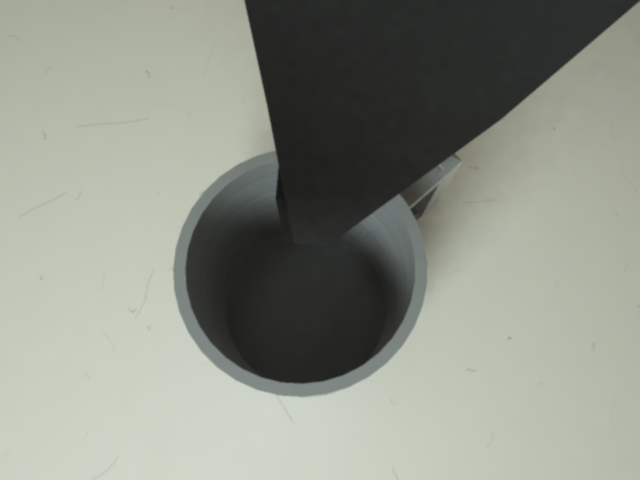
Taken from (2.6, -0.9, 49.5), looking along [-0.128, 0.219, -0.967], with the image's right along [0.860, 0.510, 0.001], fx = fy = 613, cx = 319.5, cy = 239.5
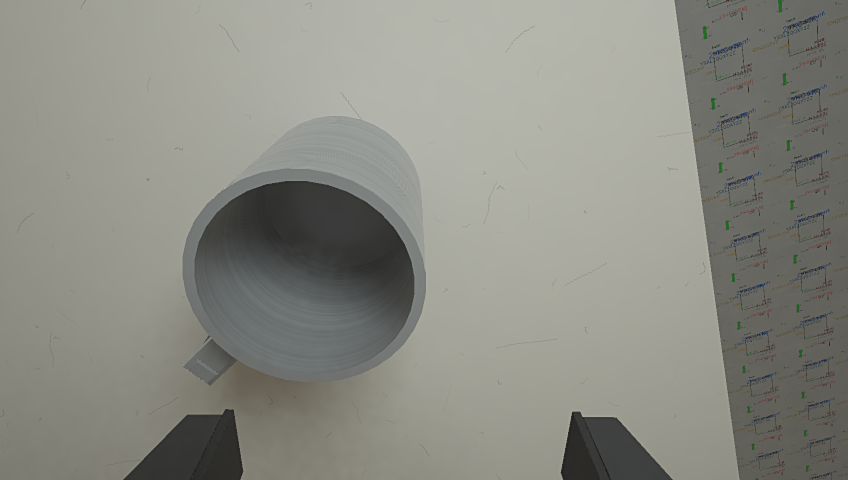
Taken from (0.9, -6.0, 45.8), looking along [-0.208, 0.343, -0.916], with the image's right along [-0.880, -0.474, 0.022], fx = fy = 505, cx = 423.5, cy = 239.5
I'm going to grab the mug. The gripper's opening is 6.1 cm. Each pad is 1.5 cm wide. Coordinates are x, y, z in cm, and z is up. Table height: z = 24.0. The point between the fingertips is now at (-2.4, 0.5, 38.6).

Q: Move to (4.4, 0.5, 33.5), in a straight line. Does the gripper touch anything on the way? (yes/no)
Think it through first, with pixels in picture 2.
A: Path of the gripper's tip: (404, 441) to (166, 192)
Height above the table: 14.6 cm to 9.5 cm
Nothing is in the way.
Answer: no

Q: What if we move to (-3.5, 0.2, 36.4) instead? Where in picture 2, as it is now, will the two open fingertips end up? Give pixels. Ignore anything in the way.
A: (319, 377) and (584, 379)

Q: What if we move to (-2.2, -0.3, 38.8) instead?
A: (240, 416) and (585, 418)

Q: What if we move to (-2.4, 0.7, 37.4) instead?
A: (254, 402) and (544, 404)
